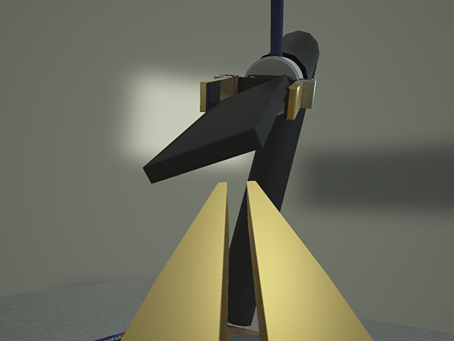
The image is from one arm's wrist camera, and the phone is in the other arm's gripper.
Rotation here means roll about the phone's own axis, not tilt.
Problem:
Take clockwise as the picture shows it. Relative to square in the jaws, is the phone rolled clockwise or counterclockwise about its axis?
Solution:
Counterclockwise
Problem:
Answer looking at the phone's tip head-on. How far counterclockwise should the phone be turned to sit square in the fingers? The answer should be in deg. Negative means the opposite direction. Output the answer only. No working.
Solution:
-25
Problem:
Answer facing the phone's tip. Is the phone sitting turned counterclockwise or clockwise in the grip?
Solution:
Counterclockwise
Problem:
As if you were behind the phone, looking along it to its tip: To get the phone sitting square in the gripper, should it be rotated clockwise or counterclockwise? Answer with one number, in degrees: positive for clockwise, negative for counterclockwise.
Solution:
-25
